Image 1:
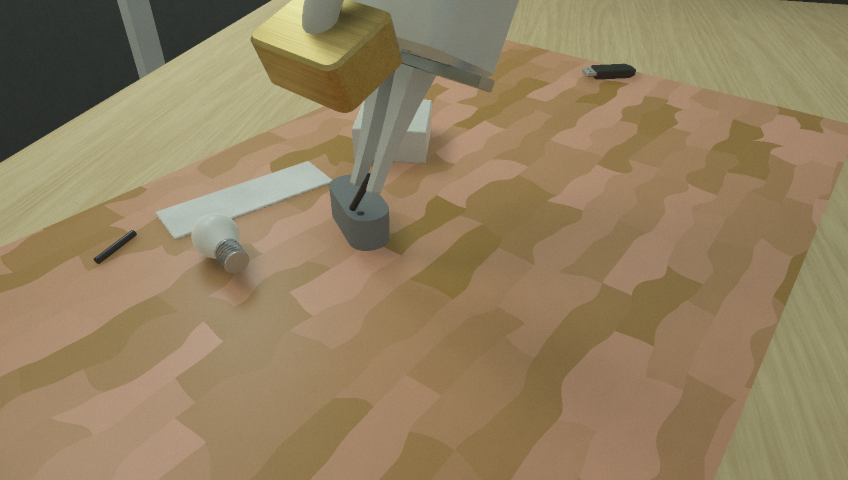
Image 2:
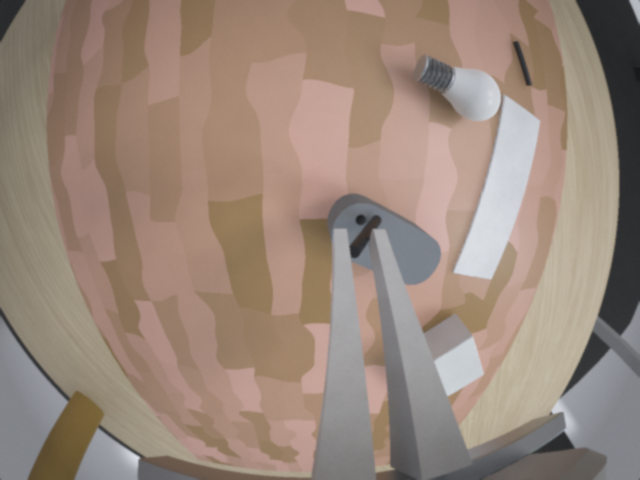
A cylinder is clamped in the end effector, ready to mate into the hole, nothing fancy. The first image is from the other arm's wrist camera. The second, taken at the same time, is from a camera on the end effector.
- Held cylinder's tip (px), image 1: (352, 208)
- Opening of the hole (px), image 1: (360, 213)
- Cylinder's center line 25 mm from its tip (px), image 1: (368, 180)
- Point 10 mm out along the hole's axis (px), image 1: (359, 198)
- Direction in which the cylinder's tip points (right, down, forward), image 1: [-0.43, 0.56, 0.71]
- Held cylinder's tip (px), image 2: (376, 220)
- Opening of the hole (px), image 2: (360, 220)
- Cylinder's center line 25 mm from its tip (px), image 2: (356, 247)
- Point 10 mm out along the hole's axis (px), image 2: (366, 227)
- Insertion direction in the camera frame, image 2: [-0.04, -0.36, 0.93]
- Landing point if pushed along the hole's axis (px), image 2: (375, 219)
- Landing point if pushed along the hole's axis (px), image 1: (352, 209)

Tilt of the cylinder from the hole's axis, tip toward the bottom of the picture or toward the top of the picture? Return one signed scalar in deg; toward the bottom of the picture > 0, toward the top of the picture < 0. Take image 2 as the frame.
-5

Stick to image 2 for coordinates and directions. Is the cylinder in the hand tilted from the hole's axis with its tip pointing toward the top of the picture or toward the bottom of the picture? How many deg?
Up, 5°

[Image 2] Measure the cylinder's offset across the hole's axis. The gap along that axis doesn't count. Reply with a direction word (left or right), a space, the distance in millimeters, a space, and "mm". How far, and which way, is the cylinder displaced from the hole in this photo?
right 6.0 mm

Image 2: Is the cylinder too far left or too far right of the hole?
right

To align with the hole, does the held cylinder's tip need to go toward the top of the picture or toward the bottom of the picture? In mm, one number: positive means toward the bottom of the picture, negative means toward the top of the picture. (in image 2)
0.3

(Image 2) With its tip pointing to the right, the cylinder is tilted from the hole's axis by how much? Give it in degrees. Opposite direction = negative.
28

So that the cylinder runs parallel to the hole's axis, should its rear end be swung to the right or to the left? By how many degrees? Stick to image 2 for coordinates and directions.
Right, 28°

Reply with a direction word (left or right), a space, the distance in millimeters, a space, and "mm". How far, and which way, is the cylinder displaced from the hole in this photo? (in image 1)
left 4.4 mm

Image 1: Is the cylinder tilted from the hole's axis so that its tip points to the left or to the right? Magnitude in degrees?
Left, 22°

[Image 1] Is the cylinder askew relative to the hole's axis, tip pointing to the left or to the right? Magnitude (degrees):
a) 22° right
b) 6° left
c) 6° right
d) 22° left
d
